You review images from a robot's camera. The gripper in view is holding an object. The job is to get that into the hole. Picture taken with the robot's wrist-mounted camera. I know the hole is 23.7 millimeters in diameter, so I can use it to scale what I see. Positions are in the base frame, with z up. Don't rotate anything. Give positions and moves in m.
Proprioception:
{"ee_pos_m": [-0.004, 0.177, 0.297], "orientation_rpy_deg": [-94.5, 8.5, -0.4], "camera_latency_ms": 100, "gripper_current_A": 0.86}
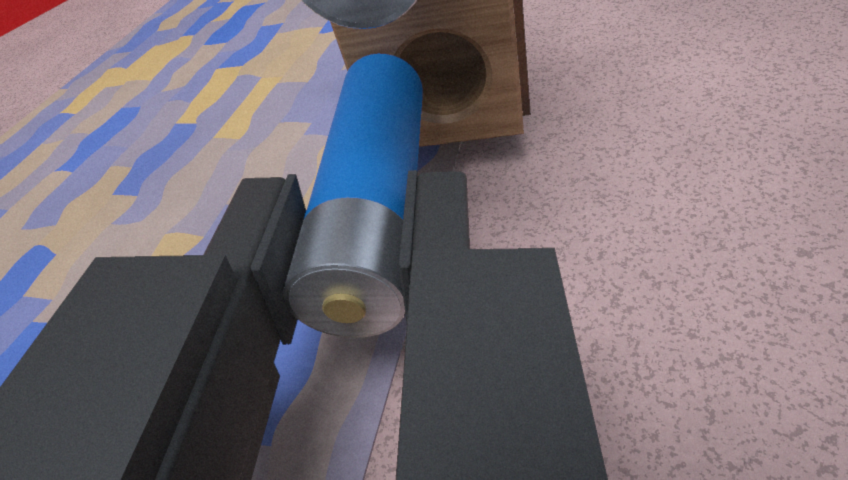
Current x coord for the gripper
-0.004 m
